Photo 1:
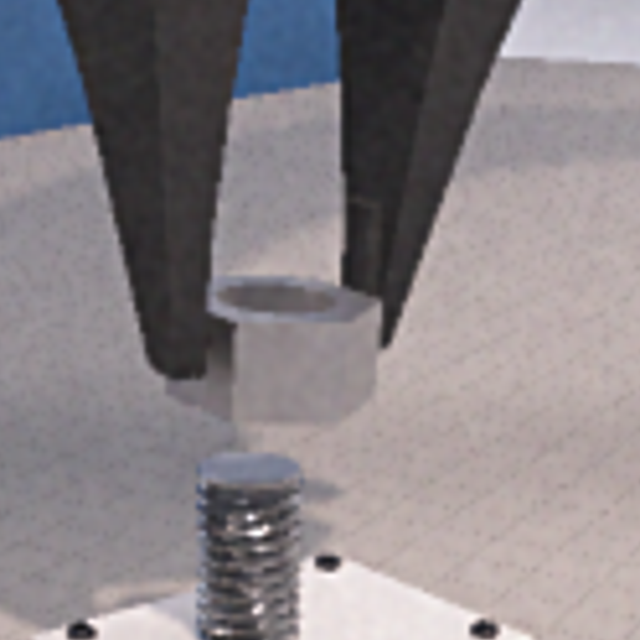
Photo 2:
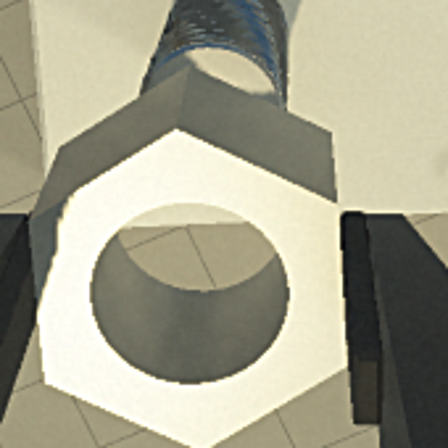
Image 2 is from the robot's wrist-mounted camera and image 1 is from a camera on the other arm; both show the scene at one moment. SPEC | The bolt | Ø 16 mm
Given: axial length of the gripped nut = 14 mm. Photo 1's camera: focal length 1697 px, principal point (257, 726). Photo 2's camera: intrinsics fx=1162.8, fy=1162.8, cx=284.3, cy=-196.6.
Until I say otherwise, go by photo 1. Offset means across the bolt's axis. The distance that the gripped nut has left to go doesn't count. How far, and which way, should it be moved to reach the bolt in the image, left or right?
2.8 mm left
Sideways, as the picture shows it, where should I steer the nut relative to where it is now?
Further left
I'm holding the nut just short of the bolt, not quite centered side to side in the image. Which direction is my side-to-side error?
Rightward.
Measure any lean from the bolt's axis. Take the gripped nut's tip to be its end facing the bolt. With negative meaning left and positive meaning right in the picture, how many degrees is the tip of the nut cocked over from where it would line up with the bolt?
-2°
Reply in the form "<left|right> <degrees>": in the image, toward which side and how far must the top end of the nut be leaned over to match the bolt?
left 2
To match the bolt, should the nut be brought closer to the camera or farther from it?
Farther
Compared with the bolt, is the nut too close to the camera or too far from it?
Too close
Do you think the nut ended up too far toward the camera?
Yes
